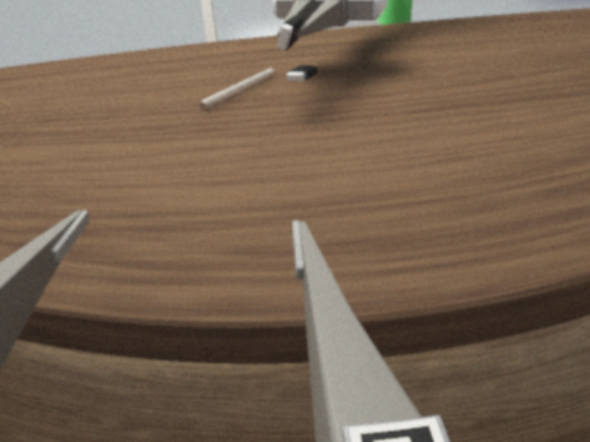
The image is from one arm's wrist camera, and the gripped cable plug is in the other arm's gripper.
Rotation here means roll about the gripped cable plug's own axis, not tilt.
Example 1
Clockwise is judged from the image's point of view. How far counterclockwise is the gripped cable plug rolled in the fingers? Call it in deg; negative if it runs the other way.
-20
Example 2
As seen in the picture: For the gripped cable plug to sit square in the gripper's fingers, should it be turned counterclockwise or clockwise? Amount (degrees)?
Counterclockwise, 20°
